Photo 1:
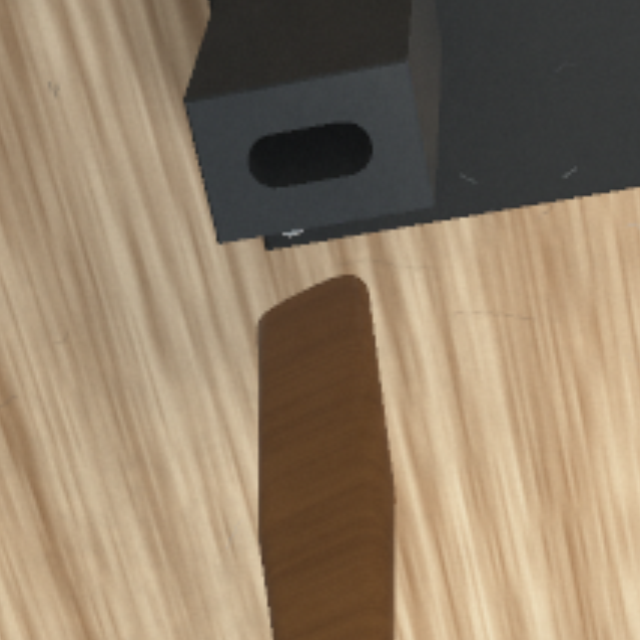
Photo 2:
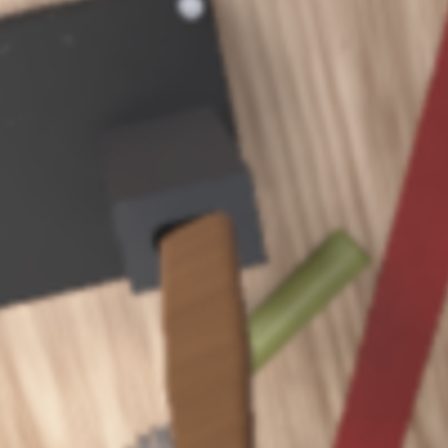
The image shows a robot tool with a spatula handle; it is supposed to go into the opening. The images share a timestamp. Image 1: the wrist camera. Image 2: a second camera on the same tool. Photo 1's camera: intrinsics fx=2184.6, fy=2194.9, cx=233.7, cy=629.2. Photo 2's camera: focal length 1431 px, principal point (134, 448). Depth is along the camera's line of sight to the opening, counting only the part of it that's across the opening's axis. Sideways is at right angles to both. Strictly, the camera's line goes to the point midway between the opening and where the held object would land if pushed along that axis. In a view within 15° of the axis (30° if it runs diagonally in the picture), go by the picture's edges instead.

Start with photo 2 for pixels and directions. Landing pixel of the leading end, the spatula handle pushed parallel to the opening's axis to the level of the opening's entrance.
(181, 194)
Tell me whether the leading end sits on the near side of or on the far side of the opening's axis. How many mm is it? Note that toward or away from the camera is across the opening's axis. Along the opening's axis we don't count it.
8.8 mm to the near side
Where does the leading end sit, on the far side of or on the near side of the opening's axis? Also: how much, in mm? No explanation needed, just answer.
8.8 mm to the near side
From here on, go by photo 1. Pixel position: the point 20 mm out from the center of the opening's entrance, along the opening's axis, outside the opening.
(299, 215)
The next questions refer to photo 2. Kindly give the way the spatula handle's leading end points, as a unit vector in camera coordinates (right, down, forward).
[0.01, -0.49, 0.87]
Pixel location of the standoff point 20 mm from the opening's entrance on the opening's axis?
(202, 263)
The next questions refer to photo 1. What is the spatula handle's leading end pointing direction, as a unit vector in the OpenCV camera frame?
[0.01, -0.49, 0.87]
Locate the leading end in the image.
(312, 300)
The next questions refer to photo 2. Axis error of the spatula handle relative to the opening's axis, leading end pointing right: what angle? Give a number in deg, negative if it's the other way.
6.2
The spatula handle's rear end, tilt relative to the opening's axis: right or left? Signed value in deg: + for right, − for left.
-6.2
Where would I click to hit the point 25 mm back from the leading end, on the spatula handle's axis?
(200, 280)
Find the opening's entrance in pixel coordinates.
(191, 234)
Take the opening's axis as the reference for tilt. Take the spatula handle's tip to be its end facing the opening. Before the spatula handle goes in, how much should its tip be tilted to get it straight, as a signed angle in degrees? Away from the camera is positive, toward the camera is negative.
+2.2°
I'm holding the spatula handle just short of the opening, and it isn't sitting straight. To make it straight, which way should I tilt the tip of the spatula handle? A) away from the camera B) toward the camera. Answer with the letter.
A
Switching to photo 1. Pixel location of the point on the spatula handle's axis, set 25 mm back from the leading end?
(317, 378)
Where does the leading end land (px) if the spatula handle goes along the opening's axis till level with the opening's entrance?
(324, 216)
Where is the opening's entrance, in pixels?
(309, 155)
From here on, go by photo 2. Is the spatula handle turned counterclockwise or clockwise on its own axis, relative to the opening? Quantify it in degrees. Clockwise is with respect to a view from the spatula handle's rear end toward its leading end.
14.7° counterclockwise
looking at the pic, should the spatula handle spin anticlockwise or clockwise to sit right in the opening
clockwise
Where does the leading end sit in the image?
(196, 230)
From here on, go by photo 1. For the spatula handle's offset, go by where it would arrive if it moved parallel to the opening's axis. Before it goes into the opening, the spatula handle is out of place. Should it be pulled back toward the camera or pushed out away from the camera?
Pulled back
